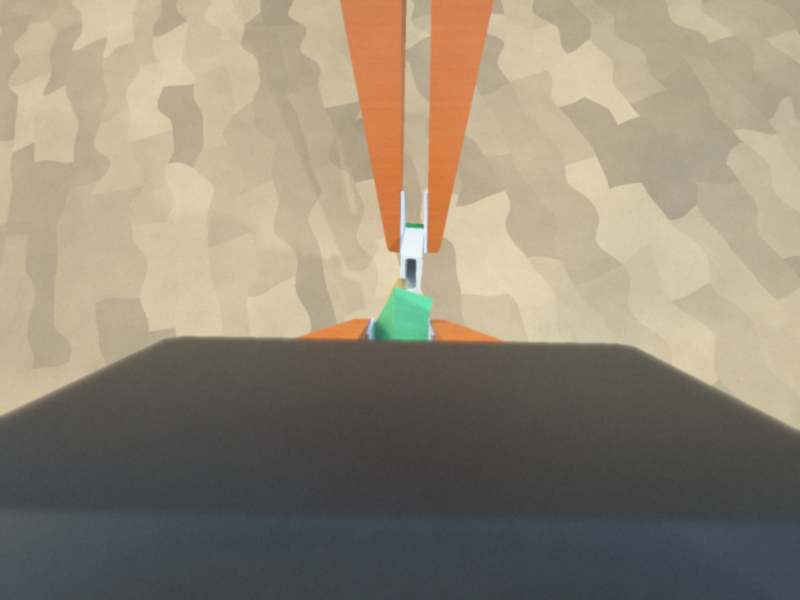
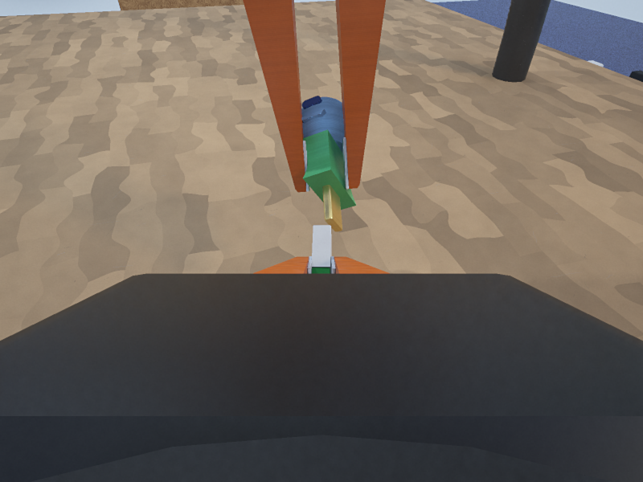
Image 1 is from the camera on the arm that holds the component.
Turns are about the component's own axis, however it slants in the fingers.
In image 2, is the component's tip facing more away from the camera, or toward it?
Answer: Toward
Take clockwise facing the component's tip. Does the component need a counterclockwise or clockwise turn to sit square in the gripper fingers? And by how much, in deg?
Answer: Clockwise, 21.8°
